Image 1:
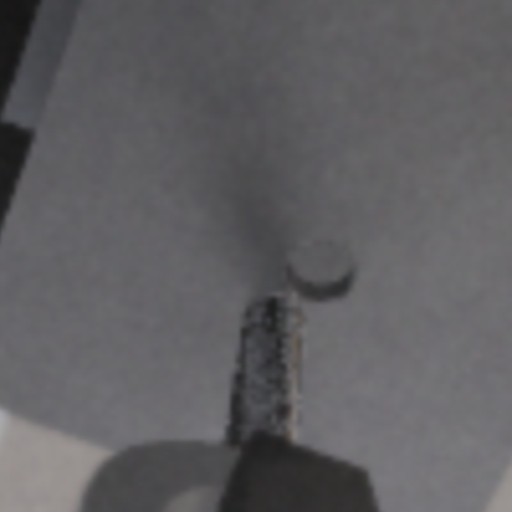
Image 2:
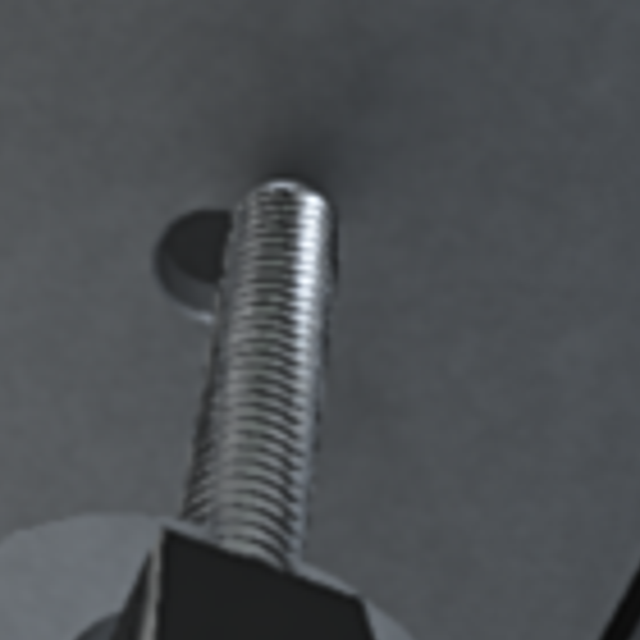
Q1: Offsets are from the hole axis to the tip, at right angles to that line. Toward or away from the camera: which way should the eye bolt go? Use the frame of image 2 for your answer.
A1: Away from the camera
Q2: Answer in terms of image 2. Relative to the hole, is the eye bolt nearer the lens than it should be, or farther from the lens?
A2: Nearer
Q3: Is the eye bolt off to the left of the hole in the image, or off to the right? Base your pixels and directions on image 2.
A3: It's off to the right.
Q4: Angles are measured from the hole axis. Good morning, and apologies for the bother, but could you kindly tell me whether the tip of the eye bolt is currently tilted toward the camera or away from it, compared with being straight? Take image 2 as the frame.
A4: Toward
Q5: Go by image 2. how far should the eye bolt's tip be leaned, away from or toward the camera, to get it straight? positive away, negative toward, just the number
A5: +4°
